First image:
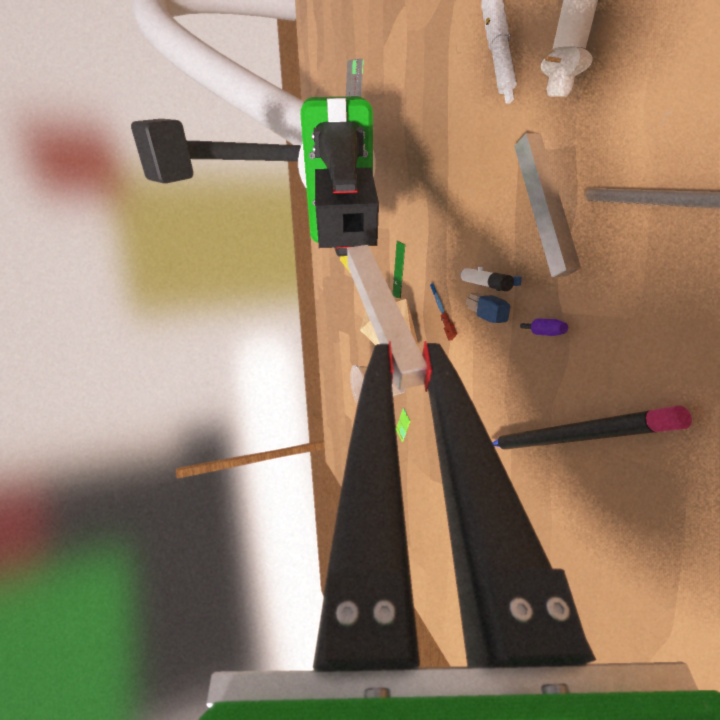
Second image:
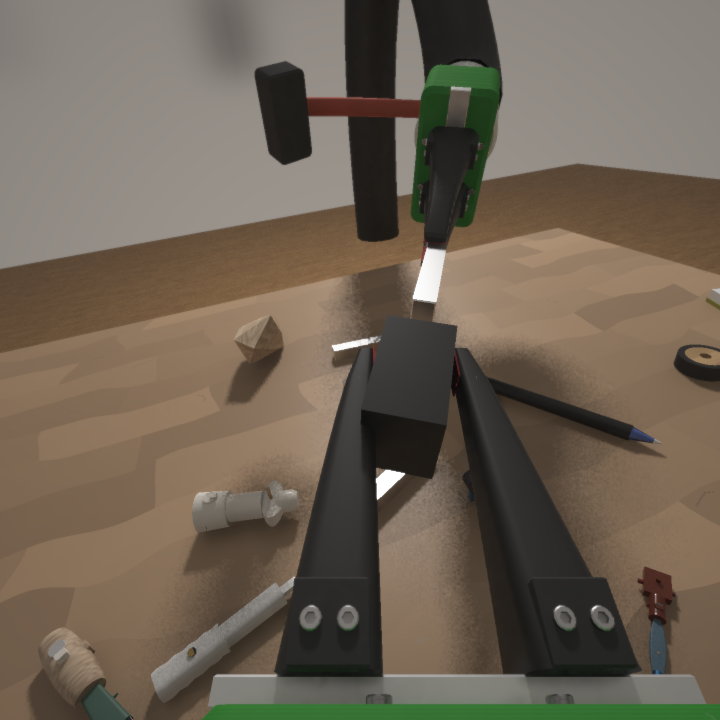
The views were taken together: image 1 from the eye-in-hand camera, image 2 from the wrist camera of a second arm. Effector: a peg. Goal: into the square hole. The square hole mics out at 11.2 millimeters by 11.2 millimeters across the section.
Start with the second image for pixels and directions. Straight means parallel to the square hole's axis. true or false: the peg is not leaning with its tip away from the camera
true

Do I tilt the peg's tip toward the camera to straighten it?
No.

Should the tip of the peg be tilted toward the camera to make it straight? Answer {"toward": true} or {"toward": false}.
{"toward": false}

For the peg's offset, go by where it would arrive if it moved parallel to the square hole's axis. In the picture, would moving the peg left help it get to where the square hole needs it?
Yes
